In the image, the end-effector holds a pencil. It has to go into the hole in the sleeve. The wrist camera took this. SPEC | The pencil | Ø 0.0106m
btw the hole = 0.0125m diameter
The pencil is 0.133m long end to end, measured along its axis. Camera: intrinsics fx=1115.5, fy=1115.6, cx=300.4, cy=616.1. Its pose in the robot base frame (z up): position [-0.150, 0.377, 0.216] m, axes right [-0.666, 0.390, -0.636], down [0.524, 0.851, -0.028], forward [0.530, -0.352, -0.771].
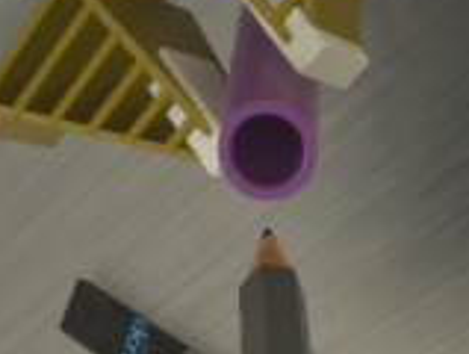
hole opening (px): (267, 152)
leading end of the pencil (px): (267, 230)
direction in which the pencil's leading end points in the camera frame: [-0.06, -0.70, 0.71]
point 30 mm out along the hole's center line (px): (260, 233)
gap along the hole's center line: 10 mm
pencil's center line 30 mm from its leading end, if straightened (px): (260, 321)
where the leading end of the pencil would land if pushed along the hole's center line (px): (268, 205)
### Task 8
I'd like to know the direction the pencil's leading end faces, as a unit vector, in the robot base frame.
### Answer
[0.04, -0.87, -0.49]
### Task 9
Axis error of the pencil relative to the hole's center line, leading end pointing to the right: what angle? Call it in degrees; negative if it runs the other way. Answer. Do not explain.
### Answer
-4
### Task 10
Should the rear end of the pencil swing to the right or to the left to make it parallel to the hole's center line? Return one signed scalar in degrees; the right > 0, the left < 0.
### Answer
-4
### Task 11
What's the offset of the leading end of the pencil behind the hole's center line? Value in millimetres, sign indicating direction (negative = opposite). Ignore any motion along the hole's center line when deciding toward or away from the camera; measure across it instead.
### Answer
9
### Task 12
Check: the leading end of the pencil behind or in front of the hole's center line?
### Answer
behind
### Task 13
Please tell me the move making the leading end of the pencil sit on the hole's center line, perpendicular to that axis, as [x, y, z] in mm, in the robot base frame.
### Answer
[-7.0, -3.4, 5.3]
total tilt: 4°
